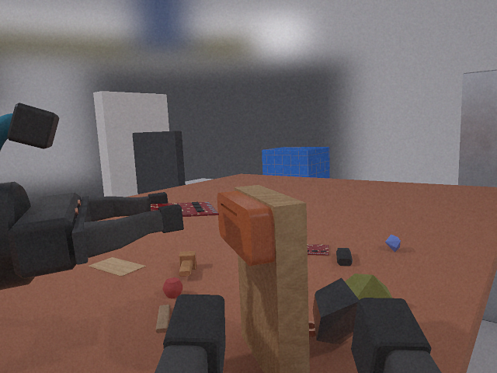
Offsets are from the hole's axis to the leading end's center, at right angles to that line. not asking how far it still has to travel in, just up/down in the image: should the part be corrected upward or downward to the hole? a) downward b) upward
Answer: a
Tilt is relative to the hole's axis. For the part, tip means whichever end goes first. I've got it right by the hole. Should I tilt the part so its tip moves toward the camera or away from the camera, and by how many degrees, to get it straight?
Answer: Tip away from the camera, 3.1°
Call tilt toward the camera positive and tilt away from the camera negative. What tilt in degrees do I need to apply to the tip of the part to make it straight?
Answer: -3.1°
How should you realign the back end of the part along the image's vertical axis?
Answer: Tilt it down
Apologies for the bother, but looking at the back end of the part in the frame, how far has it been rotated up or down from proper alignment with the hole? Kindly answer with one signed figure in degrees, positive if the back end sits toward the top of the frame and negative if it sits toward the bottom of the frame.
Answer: +3.9°
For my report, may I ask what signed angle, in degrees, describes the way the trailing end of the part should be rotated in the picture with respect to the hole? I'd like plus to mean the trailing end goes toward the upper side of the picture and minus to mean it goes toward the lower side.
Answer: -3.9°
